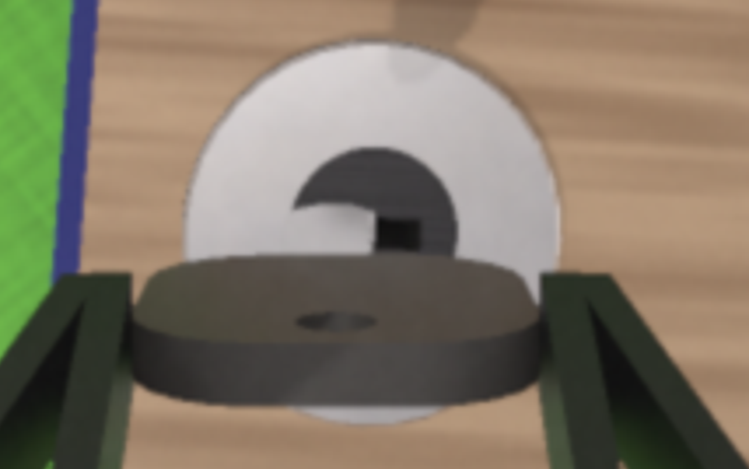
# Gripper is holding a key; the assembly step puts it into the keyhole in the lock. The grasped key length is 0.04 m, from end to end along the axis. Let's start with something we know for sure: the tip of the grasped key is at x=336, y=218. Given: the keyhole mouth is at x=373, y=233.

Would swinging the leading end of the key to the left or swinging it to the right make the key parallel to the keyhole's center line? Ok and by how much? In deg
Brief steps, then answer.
Leading end at x=336, y=218
30 mm back along its center line: x=336, y=323
If it were straight, that would be at x=377, y=329
The difference has a component of 41.4 px to the left
At about 19.19 px/mm, that's 41.4 / 19.19 = 2.2 mm
Its tail end leans asin(2.2 / 30) = 4° that way, so its leading end points to the right
Answer: 4° left

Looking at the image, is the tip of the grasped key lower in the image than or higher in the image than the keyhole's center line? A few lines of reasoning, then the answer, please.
Leading end at x=336, y=218, keyhole at x=373, y=233
Gap along the axis ≈ 9.6 mm
Pushed straight in, it lands at x=326, y=194
Its miss has a component of 39.6 px toward the top of the picture
Scale that way ≈ 13.64 px/mm
Offset = 39.6 / 13.64 = 2.9 mm
Answer: Higher

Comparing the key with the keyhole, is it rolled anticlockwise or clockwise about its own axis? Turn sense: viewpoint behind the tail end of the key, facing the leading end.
Anticlockwise
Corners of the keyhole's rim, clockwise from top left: x=326, y=214, x=422, y=219, x=420, y=251, x=324, y=247
